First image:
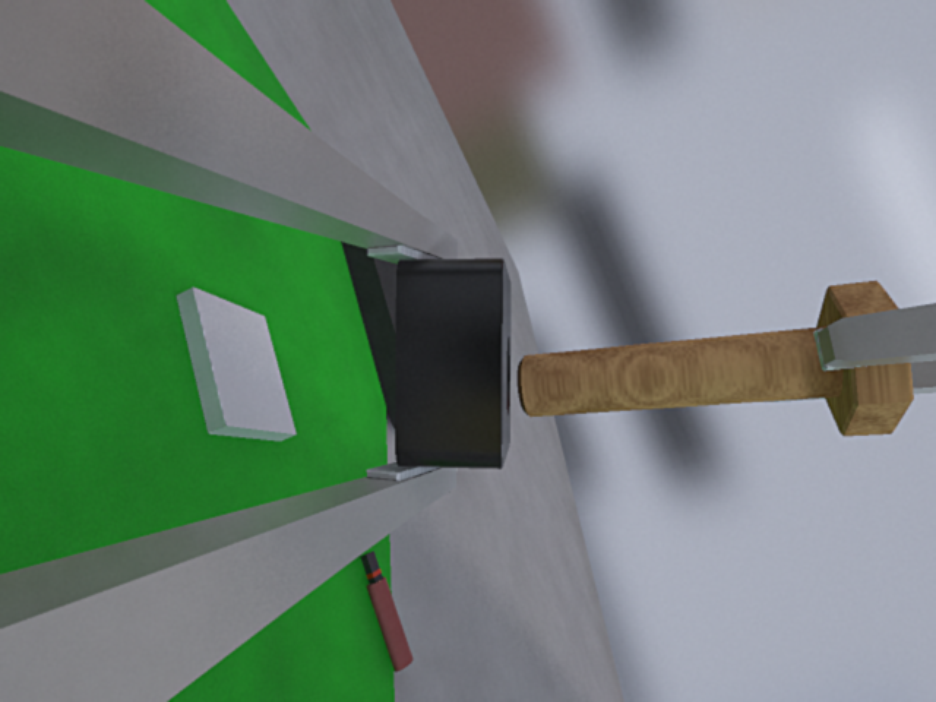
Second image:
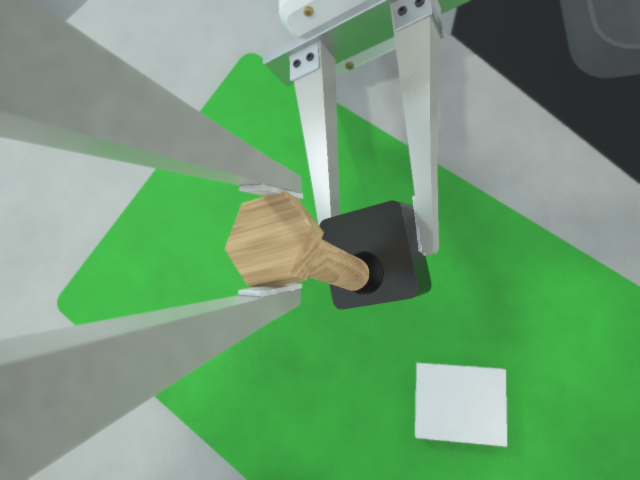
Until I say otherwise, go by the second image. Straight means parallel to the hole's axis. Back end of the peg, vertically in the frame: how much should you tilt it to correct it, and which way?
12°, down
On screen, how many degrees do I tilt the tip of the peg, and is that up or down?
12°, up
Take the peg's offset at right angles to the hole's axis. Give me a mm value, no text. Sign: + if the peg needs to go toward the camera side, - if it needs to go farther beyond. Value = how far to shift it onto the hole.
2.2
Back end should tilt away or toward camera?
away
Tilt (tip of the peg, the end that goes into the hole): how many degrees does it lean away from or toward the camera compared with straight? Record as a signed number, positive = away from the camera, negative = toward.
5°
